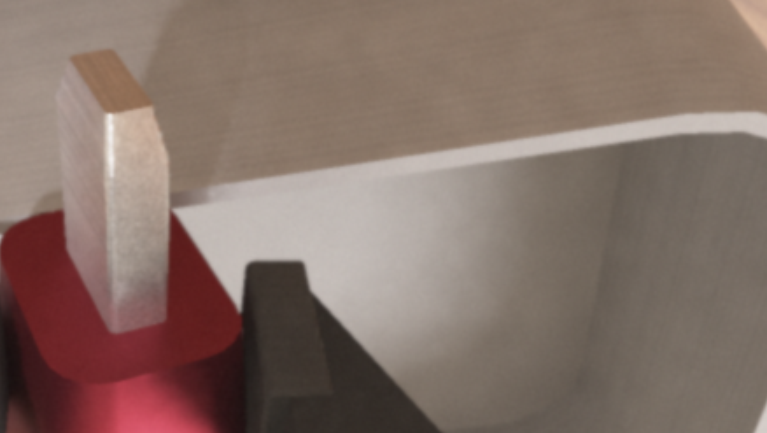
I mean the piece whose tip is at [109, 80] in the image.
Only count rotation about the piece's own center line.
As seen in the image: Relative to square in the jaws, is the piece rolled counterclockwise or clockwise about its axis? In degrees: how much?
19.2° counterclockwise

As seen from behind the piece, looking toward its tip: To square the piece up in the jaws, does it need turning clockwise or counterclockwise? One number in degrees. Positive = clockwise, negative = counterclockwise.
-19.2

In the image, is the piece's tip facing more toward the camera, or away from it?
Toward
